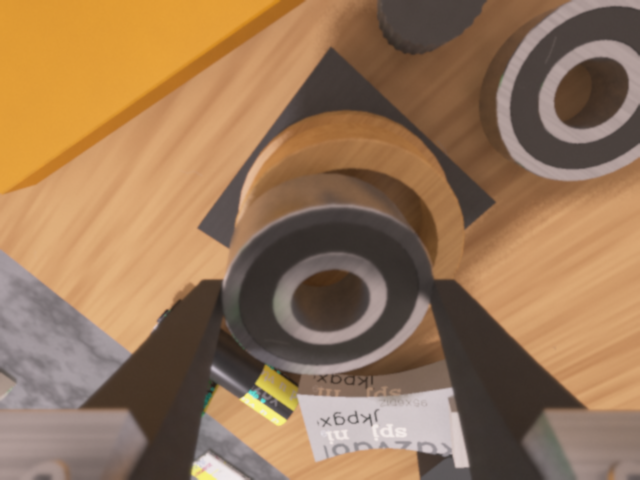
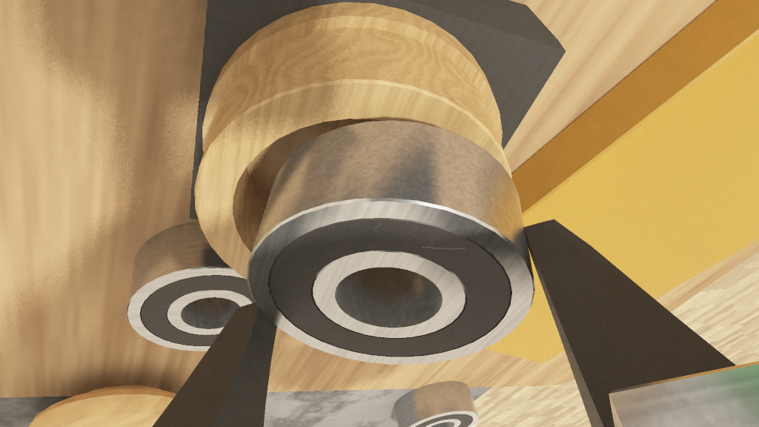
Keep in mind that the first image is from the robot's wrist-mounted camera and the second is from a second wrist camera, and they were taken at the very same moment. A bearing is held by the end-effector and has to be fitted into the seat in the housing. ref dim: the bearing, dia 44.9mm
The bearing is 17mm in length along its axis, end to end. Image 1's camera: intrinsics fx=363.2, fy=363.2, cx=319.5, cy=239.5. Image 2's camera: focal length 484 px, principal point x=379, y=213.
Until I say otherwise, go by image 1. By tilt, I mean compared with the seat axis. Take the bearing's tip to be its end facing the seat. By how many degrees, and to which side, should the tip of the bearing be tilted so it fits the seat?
7.1° to the right
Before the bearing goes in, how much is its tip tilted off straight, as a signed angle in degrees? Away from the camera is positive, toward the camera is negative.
-1.8°
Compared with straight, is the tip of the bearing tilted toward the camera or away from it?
The tip is tilted 1.8° toward the camera.
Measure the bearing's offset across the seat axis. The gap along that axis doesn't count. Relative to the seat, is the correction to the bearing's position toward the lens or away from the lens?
Away from the lens
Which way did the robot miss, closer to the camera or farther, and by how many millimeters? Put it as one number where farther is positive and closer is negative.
-0.7 mm
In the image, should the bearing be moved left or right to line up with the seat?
Right
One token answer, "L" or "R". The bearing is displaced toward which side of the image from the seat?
L
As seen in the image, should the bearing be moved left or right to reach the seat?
Right
